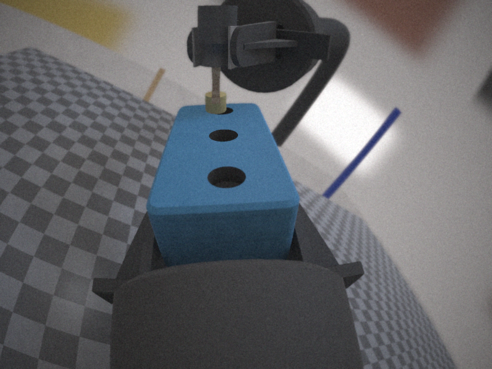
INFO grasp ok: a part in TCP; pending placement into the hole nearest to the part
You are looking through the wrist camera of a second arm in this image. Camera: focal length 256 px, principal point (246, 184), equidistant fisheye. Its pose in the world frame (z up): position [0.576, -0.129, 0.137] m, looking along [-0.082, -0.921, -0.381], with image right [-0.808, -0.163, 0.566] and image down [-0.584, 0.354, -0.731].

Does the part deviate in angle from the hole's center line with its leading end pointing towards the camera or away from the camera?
Away
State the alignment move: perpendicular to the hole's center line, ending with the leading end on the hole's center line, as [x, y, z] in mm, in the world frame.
[-2.7, -1.0, 1.9]
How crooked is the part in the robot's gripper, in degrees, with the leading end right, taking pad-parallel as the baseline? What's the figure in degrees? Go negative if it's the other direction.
-3.1
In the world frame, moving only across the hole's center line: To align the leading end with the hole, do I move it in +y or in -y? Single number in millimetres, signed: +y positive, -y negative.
-1.0
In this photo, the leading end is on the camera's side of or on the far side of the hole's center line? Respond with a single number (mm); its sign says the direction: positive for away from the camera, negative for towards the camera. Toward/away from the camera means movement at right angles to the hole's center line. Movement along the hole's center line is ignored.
-0.1
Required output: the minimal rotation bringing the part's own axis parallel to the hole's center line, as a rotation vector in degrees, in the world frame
[1, 3, -2]
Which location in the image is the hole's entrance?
(221, 110)
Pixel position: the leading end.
(215, 110)
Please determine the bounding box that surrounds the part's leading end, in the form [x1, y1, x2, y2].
[205, 106, 225, 113]
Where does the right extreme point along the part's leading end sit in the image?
(225, 110)
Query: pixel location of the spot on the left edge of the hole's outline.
(210, 111)
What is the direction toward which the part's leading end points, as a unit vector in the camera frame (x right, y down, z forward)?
[-0.05, 0.78, 0.62]
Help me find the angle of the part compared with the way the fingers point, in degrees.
91.2°
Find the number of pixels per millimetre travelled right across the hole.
1.7
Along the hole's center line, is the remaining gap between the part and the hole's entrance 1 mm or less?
Yes
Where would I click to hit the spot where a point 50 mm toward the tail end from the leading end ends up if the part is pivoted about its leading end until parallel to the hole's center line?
(213, 22)
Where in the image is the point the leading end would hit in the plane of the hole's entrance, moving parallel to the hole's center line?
(215, 110)
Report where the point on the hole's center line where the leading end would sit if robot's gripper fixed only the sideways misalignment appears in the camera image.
(221, 109)
